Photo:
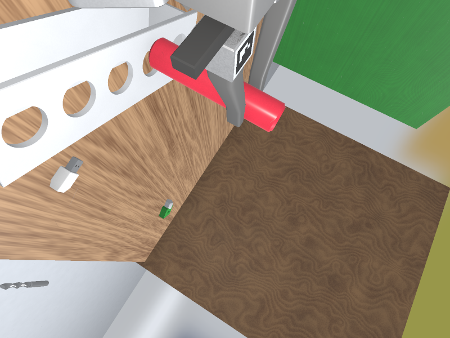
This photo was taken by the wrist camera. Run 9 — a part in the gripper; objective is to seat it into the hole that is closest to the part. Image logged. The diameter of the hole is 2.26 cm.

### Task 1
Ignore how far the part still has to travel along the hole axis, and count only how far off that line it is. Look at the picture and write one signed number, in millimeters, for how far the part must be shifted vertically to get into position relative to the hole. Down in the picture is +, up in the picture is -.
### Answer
+7 mm
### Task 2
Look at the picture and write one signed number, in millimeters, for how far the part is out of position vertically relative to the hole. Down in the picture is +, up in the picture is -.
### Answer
-7 mm
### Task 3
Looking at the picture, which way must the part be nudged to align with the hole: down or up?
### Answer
Down
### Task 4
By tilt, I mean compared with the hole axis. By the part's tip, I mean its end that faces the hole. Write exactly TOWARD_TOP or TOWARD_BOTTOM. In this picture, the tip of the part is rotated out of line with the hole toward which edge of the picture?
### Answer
TOWARD_TOP
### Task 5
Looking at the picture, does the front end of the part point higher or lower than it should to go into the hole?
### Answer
higher
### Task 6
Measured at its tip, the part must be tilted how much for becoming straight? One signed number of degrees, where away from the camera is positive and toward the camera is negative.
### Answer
+5°
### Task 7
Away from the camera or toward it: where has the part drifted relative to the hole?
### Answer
Toward it
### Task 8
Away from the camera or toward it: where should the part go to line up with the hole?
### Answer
Away from it
